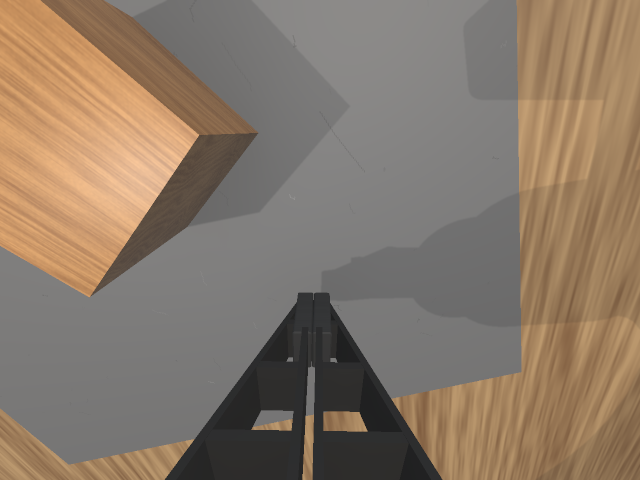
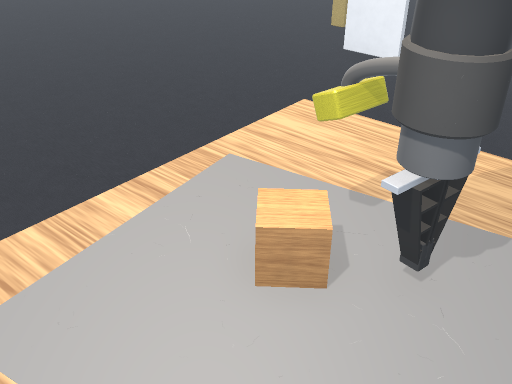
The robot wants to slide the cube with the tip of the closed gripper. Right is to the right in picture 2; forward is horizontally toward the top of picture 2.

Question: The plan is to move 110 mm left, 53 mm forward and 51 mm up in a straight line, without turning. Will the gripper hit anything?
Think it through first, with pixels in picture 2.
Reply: Path of the gripper's tip: (413, 262) to (283, 178)
Height above the table: 17 mm to 68 mm
After 69 mm, a finger hits the cube at (328, 201).
Answer: Yes
